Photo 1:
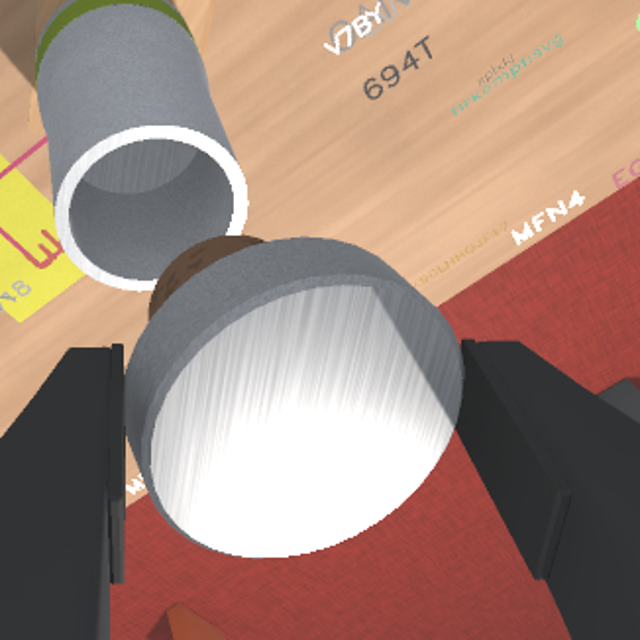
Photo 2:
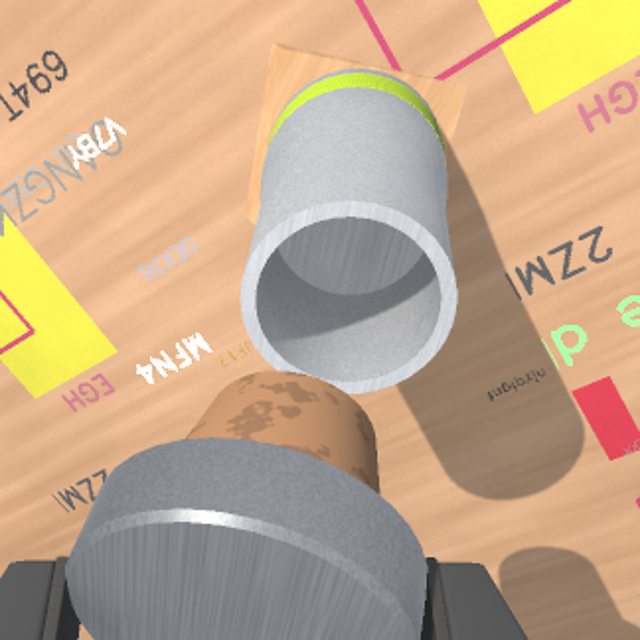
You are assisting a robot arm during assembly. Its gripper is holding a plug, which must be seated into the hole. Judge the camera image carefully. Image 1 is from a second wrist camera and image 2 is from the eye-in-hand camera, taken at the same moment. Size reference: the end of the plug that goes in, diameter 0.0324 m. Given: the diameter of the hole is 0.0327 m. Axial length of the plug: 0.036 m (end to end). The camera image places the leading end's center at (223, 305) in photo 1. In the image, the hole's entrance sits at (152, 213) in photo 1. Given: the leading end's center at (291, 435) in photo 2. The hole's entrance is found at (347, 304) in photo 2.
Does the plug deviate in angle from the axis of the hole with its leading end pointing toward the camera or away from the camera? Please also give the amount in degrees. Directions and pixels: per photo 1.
Away, 7 deg

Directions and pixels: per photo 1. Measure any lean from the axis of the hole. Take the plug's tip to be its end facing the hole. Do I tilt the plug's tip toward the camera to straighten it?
Yes.

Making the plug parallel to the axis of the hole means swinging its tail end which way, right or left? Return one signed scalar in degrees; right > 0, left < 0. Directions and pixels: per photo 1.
-9

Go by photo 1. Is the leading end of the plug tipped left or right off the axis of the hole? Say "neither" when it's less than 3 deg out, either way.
Left

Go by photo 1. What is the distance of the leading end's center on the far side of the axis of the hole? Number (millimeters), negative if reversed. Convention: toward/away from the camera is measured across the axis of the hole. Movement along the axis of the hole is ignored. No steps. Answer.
-1.8

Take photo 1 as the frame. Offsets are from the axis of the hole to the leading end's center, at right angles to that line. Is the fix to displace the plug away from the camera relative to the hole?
Yes

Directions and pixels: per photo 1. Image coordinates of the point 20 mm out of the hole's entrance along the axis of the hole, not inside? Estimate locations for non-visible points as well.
(166, 273)

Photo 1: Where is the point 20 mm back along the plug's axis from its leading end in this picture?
(267, 369)

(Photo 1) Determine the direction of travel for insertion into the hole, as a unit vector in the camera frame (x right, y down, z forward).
[-0.10, -0.62, 0.78]

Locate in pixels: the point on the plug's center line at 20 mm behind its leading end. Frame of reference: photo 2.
(262, 537)

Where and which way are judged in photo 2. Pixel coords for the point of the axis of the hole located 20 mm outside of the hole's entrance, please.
(344, 364)

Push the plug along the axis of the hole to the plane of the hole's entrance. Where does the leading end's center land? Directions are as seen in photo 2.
(305, 320)

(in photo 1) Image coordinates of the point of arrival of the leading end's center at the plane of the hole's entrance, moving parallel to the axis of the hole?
(188, 194)
